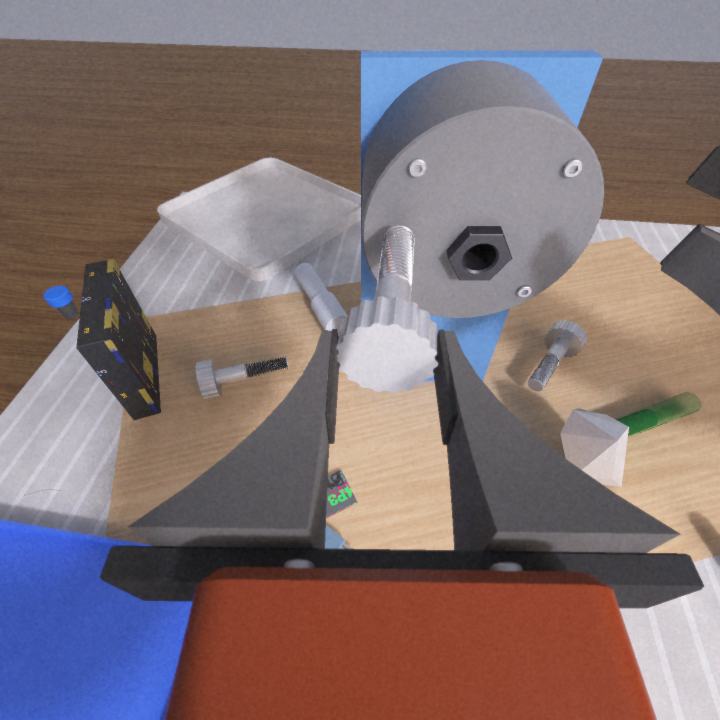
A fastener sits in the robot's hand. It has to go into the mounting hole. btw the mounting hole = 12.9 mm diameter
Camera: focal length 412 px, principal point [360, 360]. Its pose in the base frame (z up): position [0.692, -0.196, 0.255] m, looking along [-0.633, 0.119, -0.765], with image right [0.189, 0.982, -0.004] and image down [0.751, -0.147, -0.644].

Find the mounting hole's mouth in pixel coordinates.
[480, 258]
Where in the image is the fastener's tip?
[399, 238]
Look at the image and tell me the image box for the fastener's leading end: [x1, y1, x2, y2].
[384, 224, 414, 251]
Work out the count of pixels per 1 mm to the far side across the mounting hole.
2.0
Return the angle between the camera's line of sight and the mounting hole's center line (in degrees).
39
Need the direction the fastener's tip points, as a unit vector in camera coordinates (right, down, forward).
[0.12, -0.74, 0.67]
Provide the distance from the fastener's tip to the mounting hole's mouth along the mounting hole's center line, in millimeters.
0.8
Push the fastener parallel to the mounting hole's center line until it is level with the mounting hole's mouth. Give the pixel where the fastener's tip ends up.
[399, 237]
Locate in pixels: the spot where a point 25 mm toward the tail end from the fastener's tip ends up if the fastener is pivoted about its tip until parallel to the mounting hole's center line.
[402, 280]
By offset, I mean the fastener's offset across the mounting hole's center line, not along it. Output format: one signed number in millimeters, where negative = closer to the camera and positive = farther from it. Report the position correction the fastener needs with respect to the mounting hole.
19.0
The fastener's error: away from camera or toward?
Toward the camera.
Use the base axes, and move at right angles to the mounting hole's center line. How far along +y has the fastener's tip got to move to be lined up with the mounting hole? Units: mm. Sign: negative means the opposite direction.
32.5
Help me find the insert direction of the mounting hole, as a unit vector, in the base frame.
[-0.98, 0.20, 0.00]
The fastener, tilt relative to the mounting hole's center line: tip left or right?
Right
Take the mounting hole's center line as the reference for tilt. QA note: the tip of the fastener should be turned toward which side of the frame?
Left
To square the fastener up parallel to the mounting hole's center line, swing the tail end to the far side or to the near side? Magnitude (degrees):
4 degrees to the far side
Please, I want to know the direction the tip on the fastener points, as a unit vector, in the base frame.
[-0.95, 0.31, -0.04]
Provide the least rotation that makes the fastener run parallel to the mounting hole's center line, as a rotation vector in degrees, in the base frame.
[0, 2, 6]
